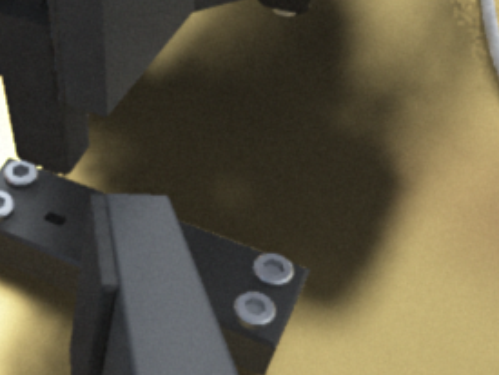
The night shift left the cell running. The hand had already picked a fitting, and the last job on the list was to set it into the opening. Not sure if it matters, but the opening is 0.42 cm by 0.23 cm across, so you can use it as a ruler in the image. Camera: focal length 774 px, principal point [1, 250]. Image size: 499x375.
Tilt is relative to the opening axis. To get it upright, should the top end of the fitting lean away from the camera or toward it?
away

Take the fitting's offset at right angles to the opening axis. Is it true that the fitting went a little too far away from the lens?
Yes

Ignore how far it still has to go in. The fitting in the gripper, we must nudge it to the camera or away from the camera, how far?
To the camera, 2 mm.

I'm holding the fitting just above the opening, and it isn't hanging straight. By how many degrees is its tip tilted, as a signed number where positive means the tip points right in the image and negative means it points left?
4°

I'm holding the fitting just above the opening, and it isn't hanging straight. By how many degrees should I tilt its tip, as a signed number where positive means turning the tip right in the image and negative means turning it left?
-4°
